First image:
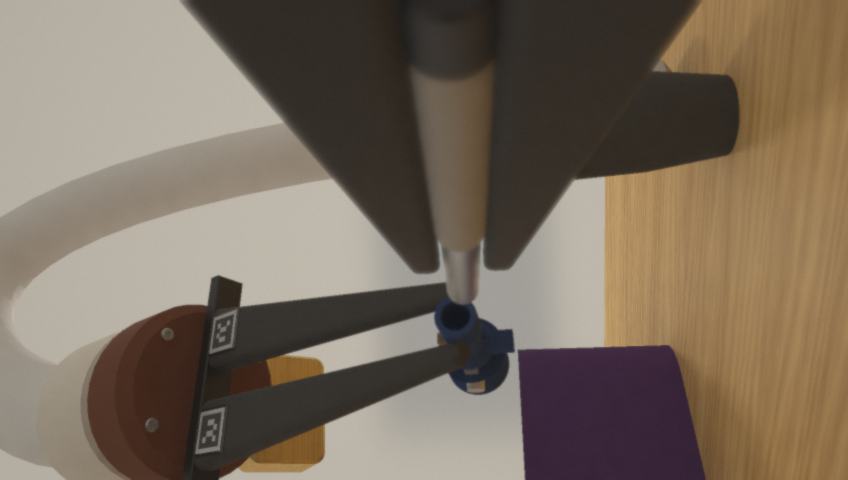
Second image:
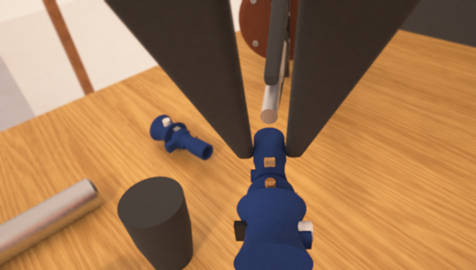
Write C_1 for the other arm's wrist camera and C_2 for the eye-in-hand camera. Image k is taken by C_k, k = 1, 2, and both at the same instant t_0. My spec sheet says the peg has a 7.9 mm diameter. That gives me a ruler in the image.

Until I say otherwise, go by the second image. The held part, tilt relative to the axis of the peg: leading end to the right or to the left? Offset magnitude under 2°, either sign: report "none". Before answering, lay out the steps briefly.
Leading end at (268,138)
50 mm back along its center line: (272,256)
If it were straight, that would be at (255,242)
The difference has a component of 19.1 px to the right
At about 3.61 px/mm, that's 19.1 / 3.61 = 5.3 mm
Its rear end leans asin(5.3 / 50) = 6° that way, so its leading end points to the left
=> left
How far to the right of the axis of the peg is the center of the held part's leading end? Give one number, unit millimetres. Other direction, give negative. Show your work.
Leading end at (268,138), peg at (268,116)
Gap along the axis ≈ 20.9 mm
Pushed straight on, it lands at (272,111)
Its miss has a component of 2.8 px to the right
Scale that way ≈ 2.26 px/mm
Offset = 2.8 / 2.26 = 1.2 mm
=> 1.2
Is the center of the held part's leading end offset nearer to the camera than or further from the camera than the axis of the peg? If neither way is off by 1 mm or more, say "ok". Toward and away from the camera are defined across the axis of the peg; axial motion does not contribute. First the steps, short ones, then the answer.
The second image: leading end at (268,138), peg at (268,116)
The first image: leading end at (455,316), peg at (463,289)
Let g be the gap along the axis, d the offset away from the second image's camera, and s the offset to the right in the second image
s ≈ 1.2 mm
In the second image it looks 8.5 mm out along the axis: 0.52 g + 0.85 d - 0.01 s = 8.5
In the first image it looks -2.5 mm across the axis (right is positive): 0.99 d + 0.14 s = -2.5
Solving: g = 20.8 mm, d = -2.7 mm
=> nearer
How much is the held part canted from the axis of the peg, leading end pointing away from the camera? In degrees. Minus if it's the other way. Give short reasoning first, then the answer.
If it were straight, the held part would be seen about 35° from end-on
It's seen about 42° from end-on
Its rear end leans 42 - 35 = 7° further from the camera, so its leading end points nearer to the camera
=> -7
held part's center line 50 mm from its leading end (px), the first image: (477,361)
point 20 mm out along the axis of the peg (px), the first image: (464,309)
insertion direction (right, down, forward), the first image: [-0.08, -0.35, -0.93]
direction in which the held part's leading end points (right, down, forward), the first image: [-0.20, -0.43, -0.88]
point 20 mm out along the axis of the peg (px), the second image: (265,142)
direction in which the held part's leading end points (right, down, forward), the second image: [0.05, -0.66, 0.75]
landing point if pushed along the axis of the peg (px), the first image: (453,295)
